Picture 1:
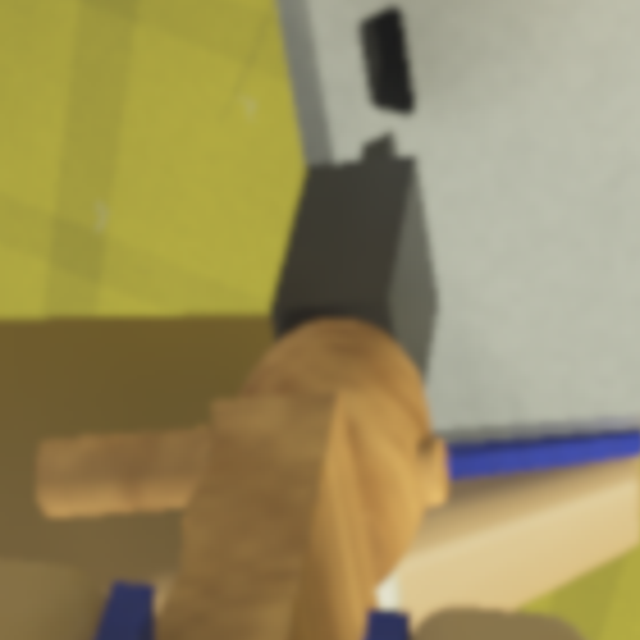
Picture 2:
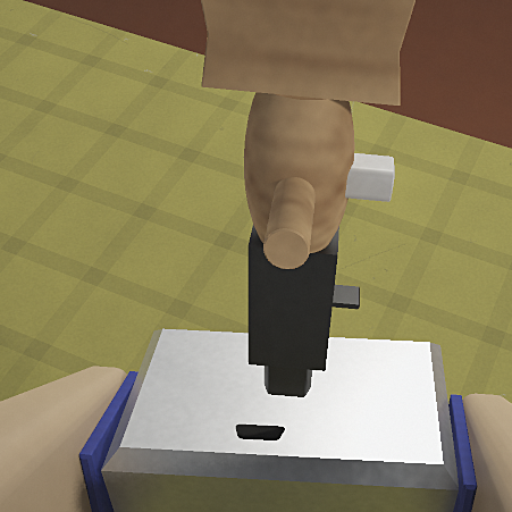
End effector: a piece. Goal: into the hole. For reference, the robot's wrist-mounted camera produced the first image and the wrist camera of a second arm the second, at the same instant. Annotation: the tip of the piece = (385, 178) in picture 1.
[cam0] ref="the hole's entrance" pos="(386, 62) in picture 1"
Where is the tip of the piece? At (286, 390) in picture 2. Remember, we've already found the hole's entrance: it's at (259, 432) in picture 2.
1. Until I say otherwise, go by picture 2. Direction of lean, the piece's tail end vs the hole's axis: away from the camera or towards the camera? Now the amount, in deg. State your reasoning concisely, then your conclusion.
Tip at (286, 390)
30 mm back along its center line: (304, 50)
If it were straight, that would be at (282, 47)
The difference has a component of 2.4 px towards the camera
At about 4.78 px/mm, that's 2.4 / 4.78 = 0.5 mm
Its tail end leans asin(0.5 / 30) = 1° that way, so its tip points away from the camera
=> Towards, 1 degree
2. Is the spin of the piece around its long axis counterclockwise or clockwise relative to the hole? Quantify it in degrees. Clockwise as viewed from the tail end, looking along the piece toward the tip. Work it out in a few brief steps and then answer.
Across its tip, its midline runs from (263, 388) to (310, 392)
Matched to the hole, that would run from (263, 388) to (310, 392)
So it's rolled about 0°
=> 0 degrees
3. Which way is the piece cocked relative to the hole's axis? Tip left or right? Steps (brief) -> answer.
Tip at (286, 390)
30 mm back along its center line: (304, 50)
If it were straight, that would be at (282, 47)
The difference has a component of 22.4 px right
At about 15.6 px/mm, that's 22.4 / 15.6 = 1.4 mm
Its tail end leans asin(1.4 / 30) = 3° that way, so its tip points left
=> Left
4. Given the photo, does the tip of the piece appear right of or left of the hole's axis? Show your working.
Tip at (286, 390), hole at (259, 432)
Gap along the axis ≈ 5.9 mm
Pushed straight in, it lands at (287, 433)
Its miss has a component of 27.9 px right
Scale that way ≈ 9.75 px/mm
Offset = 27.9 / 9.75 = 2.9 mm
=> Right
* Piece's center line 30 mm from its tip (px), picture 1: (301, 587)
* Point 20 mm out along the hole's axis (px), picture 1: (338, 263)
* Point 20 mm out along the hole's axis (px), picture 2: (249, 262)
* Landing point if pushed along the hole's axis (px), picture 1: (397, 123)
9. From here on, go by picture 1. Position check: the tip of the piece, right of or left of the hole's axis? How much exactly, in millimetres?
Right, 1.1 mm
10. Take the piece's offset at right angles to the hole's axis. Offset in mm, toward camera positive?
-2.7 mm
